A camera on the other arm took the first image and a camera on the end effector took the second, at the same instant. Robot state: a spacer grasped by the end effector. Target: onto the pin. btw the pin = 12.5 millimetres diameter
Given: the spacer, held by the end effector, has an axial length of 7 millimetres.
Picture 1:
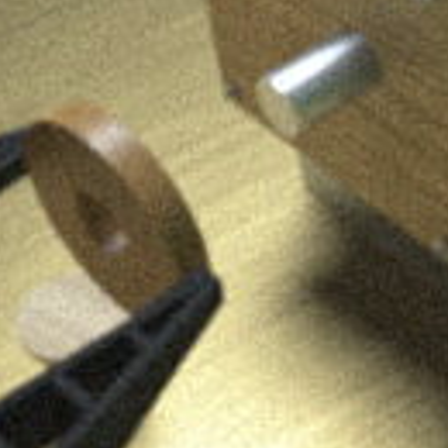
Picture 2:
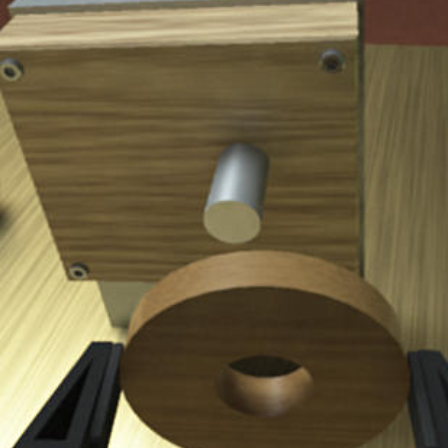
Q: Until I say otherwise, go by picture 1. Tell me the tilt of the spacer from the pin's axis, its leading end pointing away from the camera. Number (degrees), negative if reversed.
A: 4
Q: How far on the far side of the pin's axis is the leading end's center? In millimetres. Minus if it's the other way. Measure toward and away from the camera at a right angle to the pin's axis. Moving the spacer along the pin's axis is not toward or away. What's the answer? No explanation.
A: -15.5
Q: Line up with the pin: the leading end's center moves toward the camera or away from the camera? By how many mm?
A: 15.5 mm away
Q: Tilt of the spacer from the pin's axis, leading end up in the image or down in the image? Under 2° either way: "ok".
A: up
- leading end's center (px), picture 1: [132, 206]
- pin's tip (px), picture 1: [277, 108]
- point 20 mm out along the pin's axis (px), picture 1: [193, 159]
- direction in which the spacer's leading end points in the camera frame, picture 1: [0.71, -0.53, 0.46]
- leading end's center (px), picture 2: [265, 349]
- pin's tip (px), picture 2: [231, 222]
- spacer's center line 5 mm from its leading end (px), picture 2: [264, 376]
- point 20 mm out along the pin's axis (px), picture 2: [217, 292]
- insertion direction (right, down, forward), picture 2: [0.10, -0.56, 0.82]
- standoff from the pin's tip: 40.1 mm
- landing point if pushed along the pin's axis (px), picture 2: [284, 187]
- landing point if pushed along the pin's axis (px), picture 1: [311, 96]
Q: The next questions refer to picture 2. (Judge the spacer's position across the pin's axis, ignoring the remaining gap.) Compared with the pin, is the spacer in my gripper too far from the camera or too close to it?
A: It's too close to the camera.
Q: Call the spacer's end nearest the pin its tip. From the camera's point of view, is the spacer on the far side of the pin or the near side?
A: The near side
